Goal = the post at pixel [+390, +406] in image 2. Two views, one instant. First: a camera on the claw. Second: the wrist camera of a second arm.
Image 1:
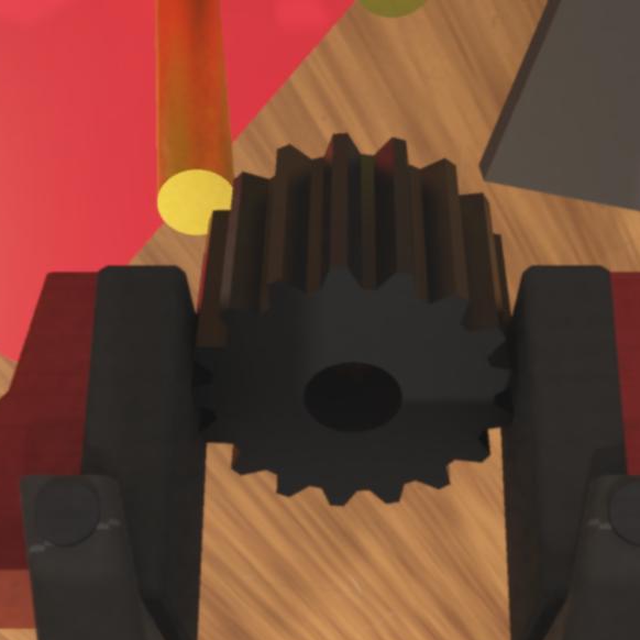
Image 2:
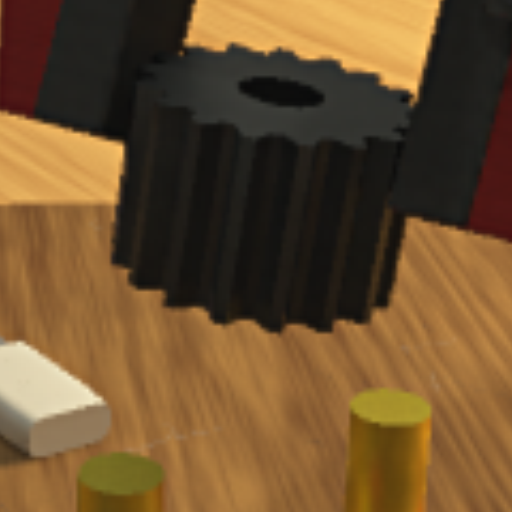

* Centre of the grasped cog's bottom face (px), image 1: [353, 260]
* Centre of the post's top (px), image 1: [197, 203]
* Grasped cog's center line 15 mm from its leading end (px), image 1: [353, 376]
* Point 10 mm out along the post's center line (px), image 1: [200, 268]
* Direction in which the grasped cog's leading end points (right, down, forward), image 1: [0.00, -0.71, 0.70]
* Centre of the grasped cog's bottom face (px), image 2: [251, 269]
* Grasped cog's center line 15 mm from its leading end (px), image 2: [276, 117]
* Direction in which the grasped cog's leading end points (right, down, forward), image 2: [-0.12, 0.93, 0.35]
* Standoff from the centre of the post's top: 12.0 mm
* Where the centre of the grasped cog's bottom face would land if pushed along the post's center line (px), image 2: [246, 387]
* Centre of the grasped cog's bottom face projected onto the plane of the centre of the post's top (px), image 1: [338, 182]
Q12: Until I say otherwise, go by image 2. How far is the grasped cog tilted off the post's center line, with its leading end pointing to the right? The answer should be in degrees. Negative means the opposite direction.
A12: -6
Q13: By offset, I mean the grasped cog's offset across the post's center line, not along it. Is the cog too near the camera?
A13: No
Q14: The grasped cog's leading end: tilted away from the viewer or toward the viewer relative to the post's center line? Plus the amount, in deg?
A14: Away, 1°
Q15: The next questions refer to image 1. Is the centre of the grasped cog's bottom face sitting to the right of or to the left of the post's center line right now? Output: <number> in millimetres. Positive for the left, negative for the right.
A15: -13.6
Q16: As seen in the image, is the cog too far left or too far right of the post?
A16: Too far right
